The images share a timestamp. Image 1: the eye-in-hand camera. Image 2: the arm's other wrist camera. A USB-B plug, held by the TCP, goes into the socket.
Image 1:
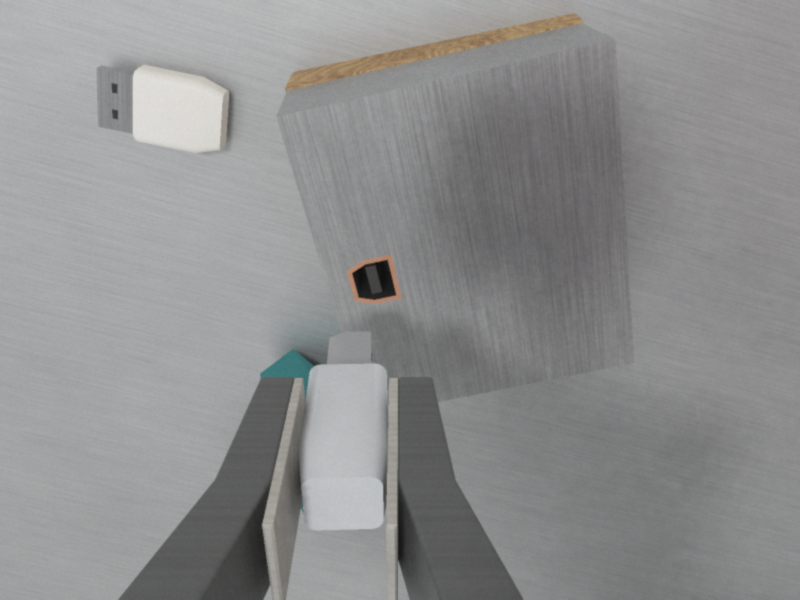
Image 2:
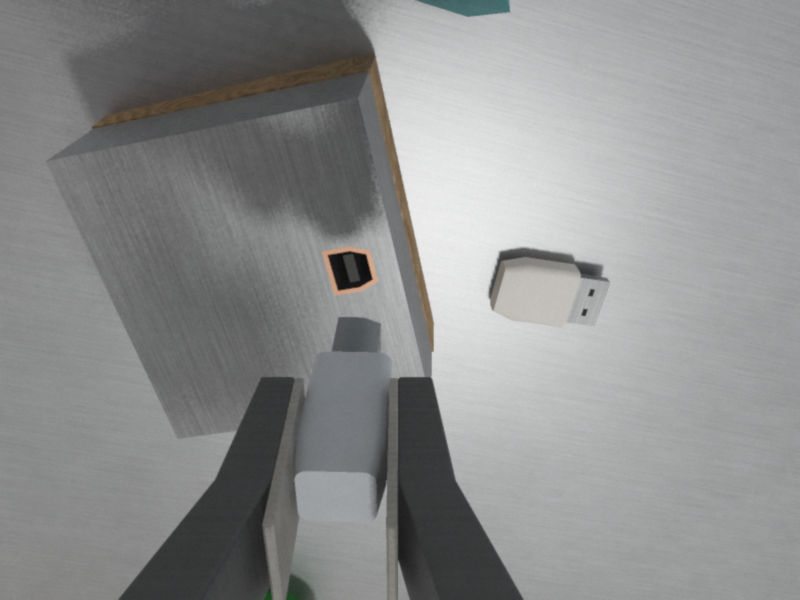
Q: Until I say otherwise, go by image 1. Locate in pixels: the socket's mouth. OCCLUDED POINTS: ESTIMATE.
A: [373, 281]

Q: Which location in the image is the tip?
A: [350, 350]

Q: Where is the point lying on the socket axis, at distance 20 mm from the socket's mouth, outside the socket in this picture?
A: [375, 331]

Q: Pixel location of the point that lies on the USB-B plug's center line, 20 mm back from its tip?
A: [347, 420]

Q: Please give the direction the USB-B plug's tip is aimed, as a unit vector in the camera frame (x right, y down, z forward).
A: [-0.03, -0.47, 0.88]

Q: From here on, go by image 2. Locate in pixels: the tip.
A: [360, 335]

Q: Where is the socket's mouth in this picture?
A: [351, 270]

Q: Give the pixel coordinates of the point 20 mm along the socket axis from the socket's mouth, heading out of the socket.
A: [339, 320]

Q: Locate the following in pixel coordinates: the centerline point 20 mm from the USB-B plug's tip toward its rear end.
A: [349, 409]

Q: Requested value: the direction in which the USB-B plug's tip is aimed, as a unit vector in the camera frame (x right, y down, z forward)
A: [0.03, -0.51, 0.86]

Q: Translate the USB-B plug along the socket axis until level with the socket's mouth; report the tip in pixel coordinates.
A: [372, 268]

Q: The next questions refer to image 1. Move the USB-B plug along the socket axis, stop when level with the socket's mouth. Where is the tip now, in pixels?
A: [352, 284]

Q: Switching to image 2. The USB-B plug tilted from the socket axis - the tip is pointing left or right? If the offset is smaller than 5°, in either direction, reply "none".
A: none

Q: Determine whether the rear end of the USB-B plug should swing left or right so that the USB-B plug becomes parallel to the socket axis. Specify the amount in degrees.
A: 1° left

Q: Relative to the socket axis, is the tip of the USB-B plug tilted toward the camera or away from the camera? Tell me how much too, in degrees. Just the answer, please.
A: 1° toward

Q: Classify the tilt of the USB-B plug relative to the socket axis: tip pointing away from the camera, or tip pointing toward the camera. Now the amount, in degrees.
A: 1° toward

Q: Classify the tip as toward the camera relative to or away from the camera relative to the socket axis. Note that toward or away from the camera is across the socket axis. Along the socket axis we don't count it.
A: Toward

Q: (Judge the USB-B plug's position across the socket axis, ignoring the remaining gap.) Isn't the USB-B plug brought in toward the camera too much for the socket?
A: Yes

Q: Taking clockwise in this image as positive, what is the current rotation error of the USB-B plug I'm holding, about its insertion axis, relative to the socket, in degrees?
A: +12°

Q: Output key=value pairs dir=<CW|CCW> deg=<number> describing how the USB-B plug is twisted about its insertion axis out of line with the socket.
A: dir=CW deg=12

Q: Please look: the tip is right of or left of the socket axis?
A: Right

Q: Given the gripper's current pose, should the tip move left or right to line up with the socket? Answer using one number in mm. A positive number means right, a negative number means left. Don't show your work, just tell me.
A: -4.3

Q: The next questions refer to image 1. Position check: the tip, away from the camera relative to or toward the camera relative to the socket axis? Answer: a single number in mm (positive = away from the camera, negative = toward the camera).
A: 0.6
